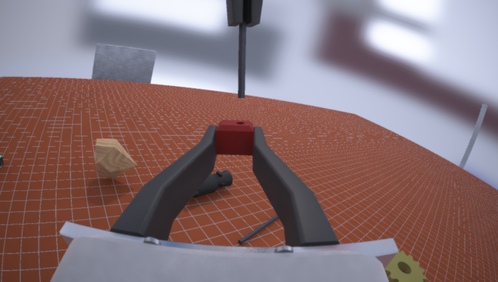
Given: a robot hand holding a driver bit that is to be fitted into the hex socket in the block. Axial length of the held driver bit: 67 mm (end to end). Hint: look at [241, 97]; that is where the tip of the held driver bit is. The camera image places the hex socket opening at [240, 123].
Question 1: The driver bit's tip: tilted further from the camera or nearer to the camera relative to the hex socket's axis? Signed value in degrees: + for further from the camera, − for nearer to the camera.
0
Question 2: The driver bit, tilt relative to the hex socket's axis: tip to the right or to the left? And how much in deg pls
Right, 1°
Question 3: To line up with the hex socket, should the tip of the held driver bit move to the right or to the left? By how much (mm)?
0 mm
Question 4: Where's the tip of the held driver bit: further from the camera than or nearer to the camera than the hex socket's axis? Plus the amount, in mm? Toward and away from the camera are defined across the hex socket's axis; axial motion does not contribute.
0 mm
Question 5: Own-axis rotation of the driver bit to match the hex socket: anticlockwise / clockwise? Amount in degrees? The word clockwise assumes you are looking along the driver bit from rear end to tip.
Can't tell exactly from this view: probably between 20° clockwise and 39° anticlockwise. I'd look again from closer, or from another side.
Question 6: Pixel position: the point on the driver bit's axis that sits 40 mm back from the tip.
[242, 22]
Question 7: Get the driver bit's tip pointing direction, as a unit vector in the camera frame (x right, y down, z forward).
[-0.02, 0.94, 0.34]
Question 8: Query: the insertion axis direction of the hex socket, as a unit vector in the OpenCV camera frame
[-0.03, 0.94, 0.34]
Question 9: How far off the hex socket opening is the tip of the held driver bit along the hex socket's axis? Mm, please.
14 mm
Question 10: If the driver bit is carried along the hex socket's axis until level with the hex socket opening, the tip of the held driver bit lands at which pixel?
[240, 123]
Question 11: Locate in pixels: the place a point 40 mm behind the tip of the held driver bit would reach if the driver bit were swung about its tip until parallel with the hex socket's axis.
[243, 22]
